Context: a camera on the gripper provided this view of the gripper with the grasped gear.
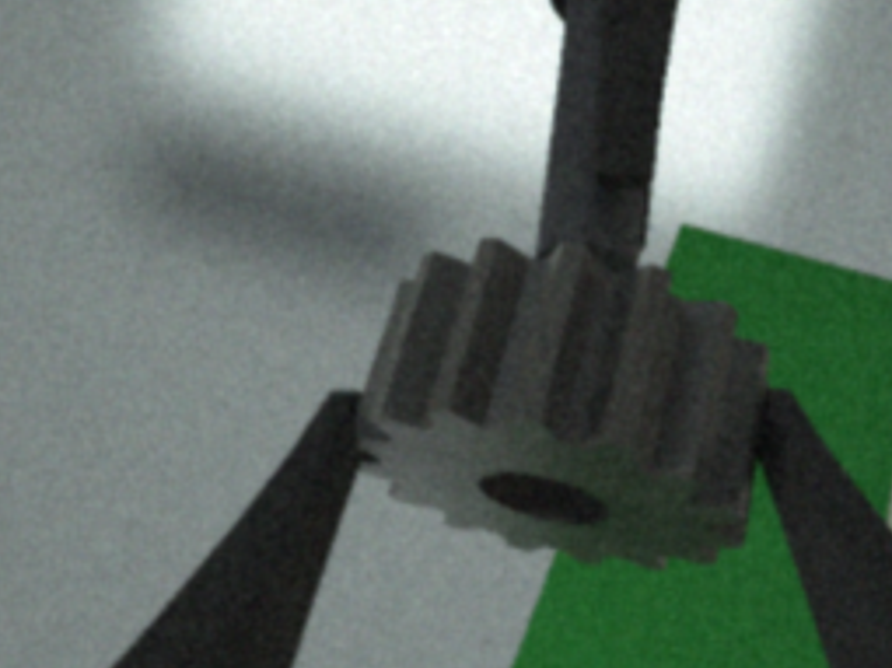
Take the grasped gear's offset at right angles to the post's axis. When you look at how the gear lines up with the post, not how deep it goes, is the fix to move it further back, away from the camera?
Yes
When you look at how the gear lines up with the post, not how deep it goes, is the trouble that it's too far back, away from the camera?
No
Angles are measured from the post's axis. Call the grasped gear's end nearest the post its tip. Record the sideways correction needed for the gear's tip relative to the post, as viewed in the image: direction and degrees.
Left, 7°
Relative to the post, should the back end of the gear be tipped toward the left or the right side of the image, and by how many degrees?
Toward the right side, 7 degrees
